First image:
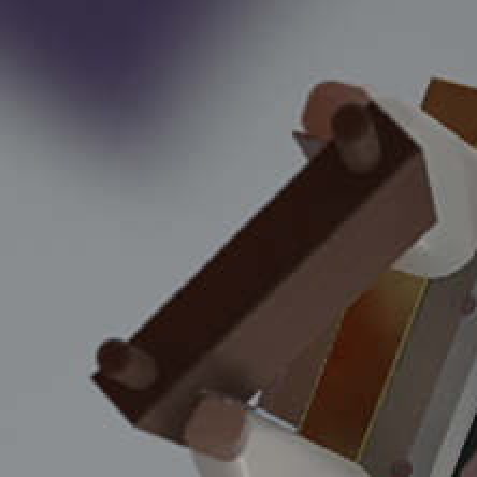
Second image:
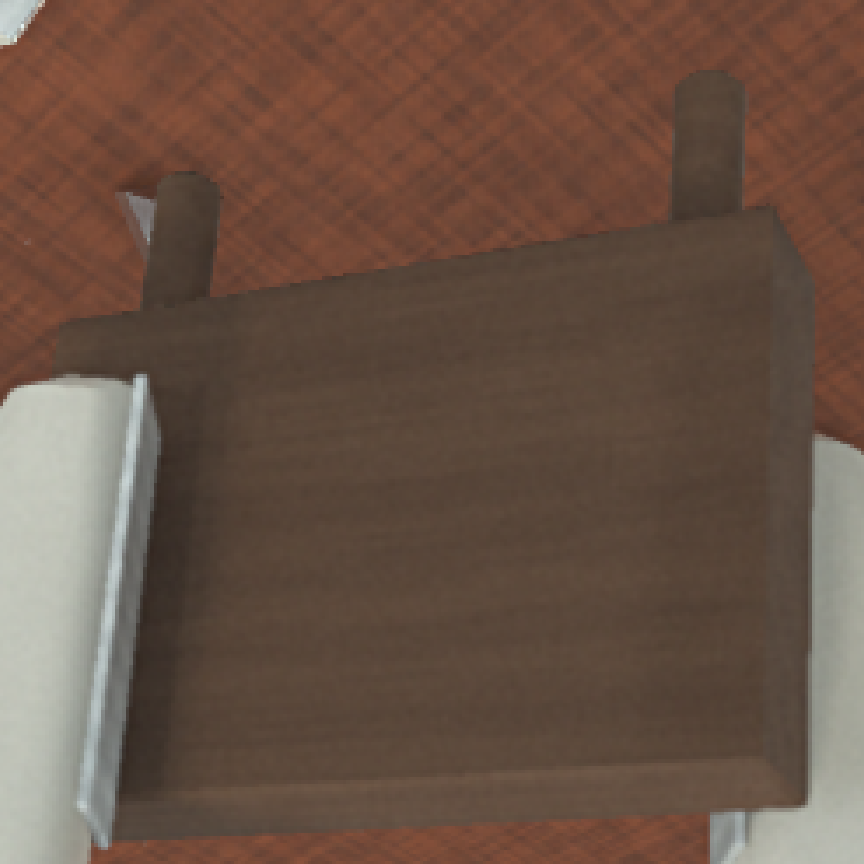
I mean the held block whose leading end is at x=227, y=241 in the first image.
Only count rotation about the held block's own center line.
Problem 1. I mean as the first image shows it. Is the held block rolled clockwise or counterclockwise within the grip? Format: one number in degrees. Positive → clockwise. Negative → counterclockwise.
27
